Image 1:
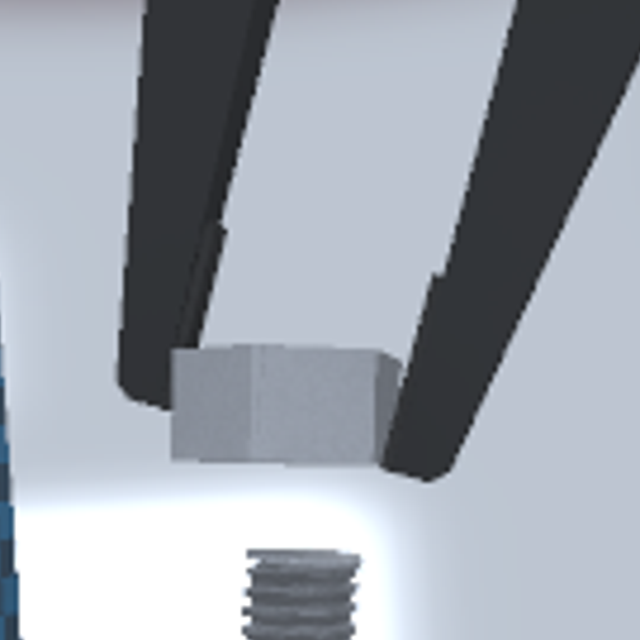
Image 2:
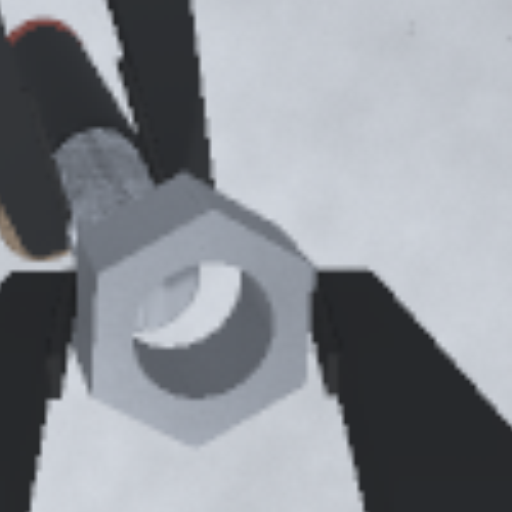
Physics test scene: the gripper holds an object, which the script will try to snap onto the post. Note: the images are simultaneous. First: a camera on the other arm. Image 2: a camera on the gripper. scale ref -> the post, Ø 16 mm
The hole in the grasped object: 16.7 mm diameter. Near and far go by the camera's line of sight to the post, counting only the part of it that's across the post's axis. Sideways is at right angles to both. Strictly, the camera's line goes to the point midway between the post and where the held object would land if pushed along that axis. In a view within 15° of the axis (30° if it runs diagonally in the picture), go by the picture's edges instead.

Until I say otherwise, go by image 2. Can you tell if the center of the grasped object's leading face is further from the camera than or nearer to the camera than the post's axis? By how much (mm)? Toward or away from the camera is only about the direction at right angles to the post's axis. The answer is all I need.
2.6 mm nearer
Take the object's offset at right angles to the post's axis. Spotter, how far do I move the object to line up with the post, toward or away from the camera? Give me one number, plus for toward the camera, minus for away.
-2.6 mm
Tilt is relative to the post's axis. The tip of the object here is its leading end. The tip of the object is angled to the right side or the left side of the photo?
It is angled to the left side.
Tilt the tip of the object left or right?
Right
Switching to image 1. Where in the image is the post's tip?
(303, 551)
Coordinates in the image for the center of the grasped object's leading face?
(287, 464)
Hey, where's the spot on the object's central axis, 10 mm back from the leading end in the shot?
(289, 384)
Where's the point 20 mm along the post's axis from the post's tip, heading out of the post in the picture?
(313, 395)
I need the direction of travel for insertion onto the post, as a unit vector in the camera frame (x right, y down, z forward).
[-0.06, 1.00, 0.07]
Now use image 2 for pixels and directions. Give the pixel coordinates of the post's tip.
(144, 279)
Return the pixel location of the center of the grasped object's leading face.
(176, 285)
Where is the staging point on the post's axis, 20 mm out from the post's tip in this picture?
(174, 346)
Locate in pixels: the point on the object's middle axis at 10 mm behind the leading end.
(196, 318)
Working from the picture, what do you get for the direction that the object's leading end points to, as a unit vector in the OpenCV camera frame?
[-0.24, -0.24, 0.94]
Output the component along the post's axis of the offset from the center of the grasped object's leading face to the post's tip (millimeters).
11.1
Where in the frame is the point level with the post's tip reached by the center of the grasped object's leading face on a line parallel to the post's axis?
(158, 251)
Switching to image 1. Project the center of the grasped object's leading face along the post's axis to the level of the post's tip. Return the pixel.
(281, 552)
